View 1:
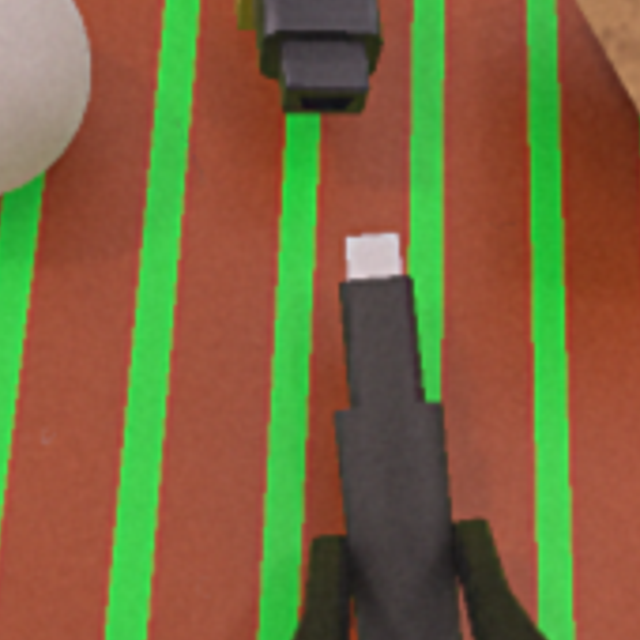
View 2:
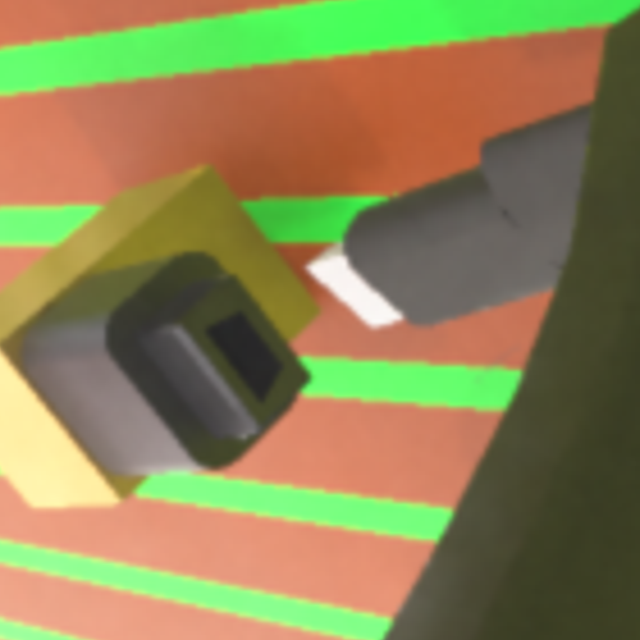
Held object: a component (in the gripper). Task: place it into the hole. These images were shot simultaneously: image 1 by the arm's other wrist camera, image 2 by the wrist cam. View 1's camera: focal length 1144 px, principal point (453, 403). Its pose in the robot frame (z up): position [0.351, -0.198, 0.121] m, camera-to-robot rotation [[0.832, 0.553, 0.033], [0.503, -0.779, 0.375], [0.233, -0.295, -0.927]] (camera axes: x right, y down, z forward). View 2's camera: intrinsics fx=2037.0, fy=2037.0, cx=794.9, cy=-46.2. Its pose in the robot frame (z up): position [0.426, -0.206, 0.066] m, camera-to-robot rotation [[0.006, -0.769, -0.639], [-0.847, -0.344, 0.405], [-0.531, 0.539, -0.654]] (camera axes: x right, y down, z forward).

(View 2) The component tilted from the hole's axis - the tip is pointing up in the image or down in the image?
Down
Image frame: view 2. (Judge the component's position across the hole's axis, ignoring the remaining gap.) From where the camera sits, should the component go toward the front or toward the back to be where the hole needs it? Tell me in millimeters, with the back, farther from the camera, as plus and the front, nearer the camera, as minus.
+1.3 mm
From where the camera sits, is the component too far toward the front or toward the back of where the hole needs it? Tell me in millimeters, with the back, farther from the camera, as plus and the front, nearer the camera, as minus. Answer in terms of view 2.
-1.3 mm
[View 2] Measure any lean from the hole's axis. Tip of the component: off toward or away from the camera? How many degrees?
Toward, 6.9°
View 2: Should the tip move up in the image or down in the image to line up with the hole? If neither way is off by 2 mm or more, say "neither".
Down
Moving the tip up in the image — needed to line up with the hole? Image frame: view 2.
No
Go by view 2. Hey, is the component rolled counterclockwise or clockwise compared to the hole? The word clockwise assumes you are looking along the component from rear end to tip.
Counterclockwise
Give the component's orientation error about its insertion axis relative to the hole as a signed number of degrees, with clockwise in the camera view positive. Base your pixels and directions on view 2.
-12.0°
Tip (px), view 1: (371, 238)
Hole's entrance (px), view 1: (326, 103)
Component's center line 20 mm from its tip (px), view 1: (389, 428)
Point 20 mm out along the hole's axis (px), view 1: (345, 276)
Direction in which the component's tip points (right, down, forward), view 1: [-0.10, -0.99, 0.13]
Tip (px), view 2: (348, 283)
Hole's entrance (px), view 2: (247, 353)
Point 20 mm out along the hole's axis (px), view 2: (417, 326)
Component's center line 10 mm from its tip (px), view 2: (458, 246)
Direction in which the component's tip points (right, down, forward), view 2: [-0.73, 0.30, 0.62]
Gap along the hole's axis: 15.5 mm
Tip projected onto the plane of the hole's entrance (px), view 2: (221, 307)
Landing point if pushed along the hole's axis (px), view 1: (355, 106)
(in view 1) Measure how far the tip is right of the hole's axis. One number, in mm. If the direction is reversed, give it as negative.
3.1
